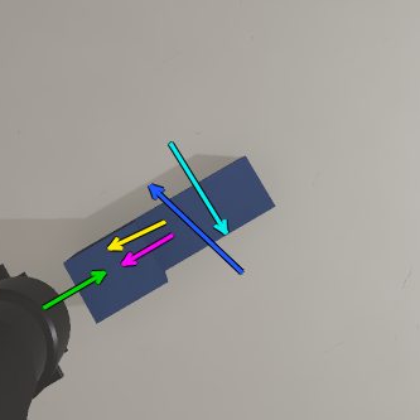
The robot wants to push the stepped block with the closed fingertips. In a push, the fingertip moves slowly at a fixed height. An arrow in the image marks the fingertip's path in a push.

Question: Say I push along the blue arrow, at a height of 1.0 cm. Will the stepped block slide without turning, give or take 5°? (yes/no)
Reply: no
